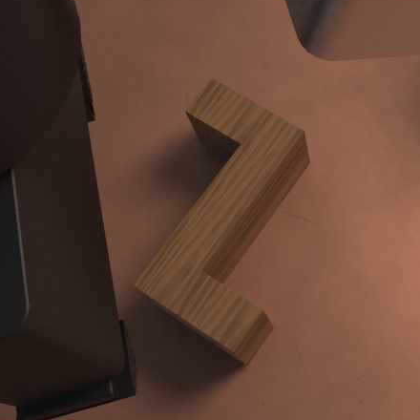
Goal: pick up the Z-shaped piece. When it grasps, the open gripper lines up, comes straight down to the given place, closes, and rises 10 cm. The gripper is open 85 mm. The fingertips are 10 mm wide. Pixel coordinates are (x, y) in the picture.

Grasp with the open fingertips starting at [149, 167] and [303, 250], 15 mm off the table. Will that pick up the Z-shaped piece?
Yes.
